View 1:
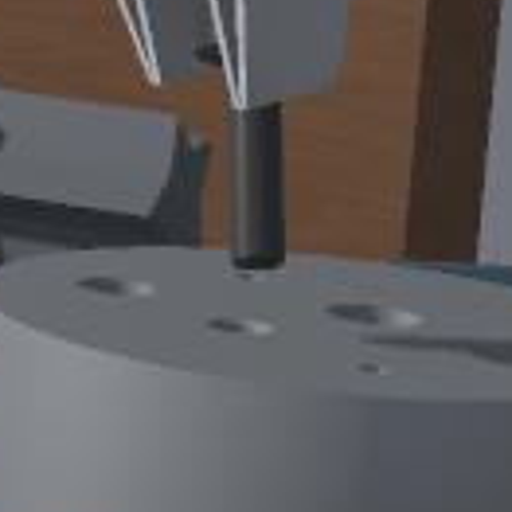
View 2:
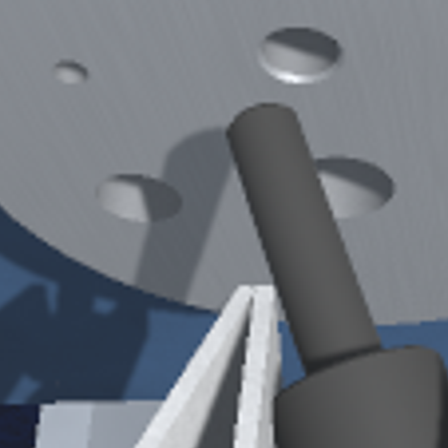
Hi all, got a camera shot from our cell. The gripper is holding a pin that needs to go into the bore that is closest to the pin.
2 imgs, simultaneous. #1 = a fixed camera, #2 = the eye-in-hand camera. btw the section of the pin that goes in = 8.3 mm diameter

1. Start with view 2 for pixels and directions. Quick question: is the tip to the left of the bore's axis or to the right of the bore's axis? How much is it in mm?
left, 4.1 mm
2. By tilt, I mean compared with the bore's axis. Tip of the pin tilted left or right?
Left
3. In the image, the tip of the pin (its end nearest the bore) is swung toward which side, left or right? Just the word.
left
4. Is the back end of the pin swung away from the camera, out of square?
Yes
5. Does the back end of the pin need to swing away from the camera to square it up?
No
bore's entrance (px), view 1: [240, 326]
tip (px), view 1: [258, 266]
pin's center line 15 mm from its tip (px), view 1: [256, 168]
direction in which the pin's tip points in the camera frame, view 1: [0.01, 0.94, -0.34]
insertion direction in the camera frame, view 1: [-0.10, 1.00, 0.00]
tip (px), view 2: [259, 119]
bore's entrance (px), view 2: [300, 55]
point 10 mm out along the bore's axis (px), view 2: [295, 124]
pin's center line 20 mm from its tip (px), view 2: [313, 276]
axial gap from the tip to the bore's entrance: 9.9 mm
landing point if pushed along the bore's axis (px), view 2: [265, 52]
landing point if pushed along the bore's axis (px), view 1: [251, 332]
